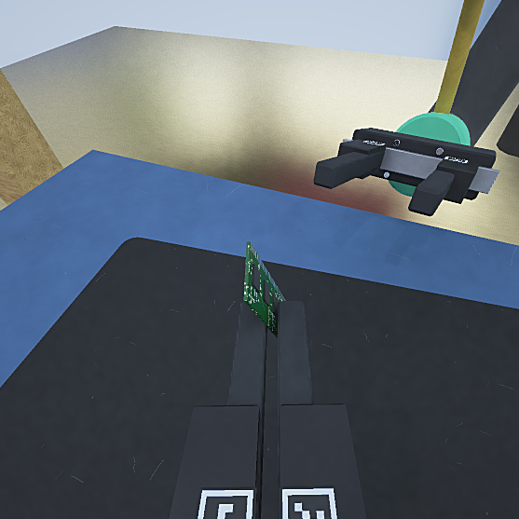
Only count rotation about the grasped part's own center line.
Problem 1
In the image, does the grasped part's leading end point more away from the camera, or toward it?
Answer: away
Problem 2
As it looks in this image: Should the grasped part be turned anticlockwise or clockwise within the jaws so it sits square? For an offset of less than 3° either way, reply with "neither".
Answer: clockwise
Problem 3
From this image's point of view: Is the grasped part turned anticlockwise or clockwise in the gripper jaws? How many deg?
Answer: 16.6° anticlockwise
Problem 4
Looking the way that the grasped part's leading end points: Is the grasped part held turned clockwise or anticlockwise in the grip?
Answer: anticlockwise
